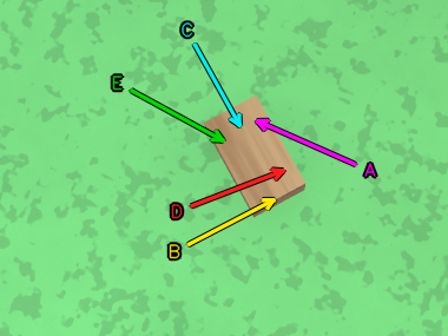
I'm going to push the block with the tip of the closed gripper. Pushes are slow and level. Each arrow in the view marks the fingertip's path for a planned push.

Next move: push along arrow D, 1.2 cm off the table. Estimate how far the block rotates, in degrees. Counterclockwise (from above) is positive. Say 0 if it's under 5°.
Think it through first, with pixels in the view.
The push goes from (191, 205) to (282, 170).
In the view, it goes mostly right.
The center of mass is at (254, 156).
The push's line passes below the center of mass.
Pushing right, below the center of mass, turns it counterclockwise.
Answer: 46
